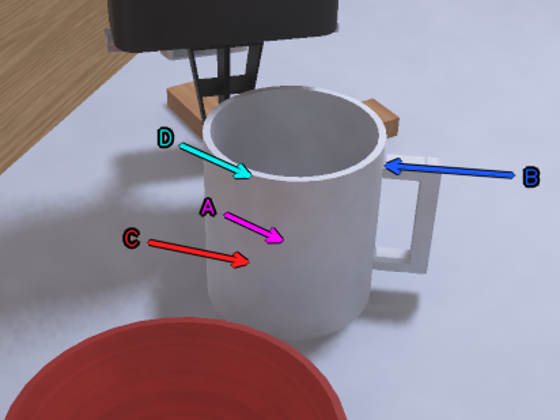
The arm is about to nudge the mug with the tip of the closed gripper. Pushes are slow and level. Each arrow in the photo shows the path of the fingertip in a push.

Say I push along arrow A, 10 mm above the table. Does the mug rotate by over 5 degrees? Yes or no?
Yes
